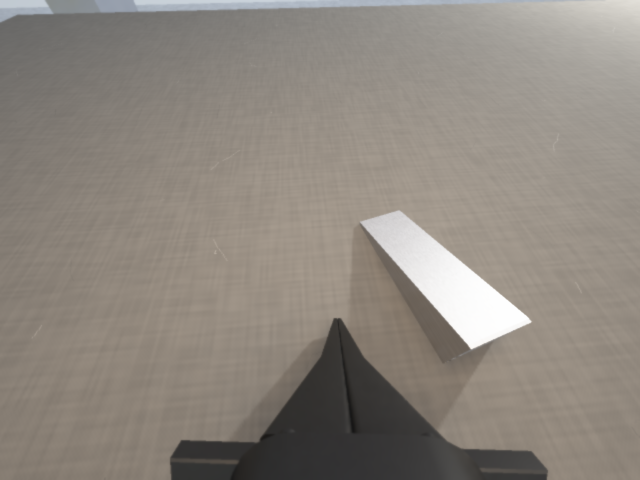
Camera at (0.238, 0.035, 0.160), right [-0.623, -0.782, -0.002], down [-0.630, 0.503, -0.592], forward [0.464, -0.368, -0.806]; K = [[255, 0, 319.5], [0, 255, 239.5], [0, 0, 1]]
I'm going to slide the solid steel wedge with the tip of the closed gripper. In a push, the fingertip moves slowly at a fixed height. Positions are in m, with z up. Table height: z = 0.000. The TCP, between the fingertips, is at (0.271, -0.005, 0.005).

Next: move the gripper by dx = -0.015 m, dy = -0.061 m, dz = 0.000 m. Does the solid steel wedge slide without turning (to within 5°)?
No

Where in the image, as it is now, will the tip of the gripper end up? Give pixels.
(421, 285)

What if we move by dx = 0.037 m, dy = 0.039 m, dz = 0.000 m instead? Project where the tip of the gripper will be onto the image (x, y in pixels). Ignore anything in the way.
(250, 315)
